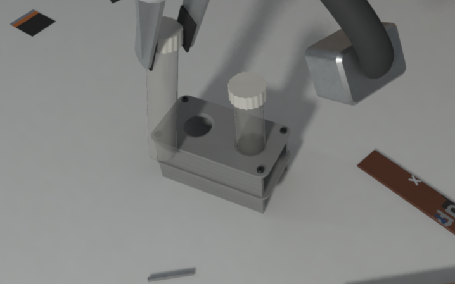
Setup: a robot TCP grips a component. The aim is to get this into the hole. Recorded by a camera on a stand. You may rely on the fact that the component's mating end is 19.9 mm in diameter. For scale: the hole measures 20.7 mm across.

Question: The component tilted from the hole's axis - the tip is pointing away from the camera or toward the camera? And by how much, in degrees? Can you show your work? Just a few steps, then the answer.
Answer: If it were straight, the component would be seen about 42° from end-on
It's seen about 46° from end-on
Its top leans 46 - 42 = 4° away from the camera, so its tip points toward the camera
Answer: Toward, 4°
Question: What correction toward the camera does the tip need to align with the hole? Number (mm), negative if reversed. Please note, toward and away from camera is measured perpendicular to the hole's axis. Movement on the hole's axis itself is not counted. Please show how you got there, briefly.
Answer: Tip at (162, 151), hole at (197, 125)
Gap along the axis ≈ 1.7 mm
Pushed straight in, it lands at (162, 153)
Its miss has a component of 20.6 px toward the camera
Scale that way ≈ 1.04 px/mm
Offset = 20.6 / 1.04 = 19.8 mm
Answer: -19.8
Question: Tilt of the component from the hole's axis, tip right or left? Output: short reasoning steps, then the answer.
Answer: Tip at (162, 151)
50 mm back along its center line: (162, 95)
If it were straight, that would be at (149, 100)
The difference has a component of 12.7 px right
At about 1.59 px/mm, that's 12.7 / 1.59 = 8.0 mm
Its top leans asin(8.0 / 50) = 9° that way, so its tip points left
Answer: Left
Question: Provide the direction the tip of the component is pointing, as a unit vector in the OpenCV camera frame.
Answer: [-0.10, 0.77, 0.62]
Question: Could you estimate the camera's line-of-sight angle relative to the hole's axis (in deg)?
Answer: 43°
